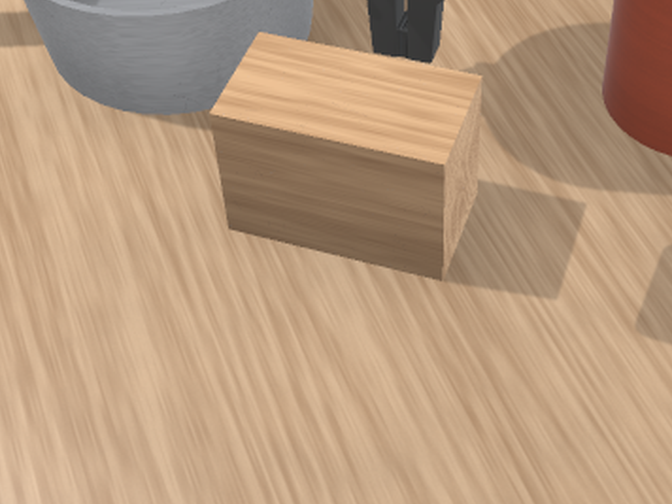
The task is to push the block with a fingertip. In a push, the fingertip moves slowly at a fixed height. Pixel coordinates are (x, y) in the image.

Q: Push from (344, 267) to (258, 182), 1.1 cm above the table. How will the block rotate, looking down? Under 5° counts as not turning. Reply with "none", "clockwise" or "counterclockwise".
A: clockwise
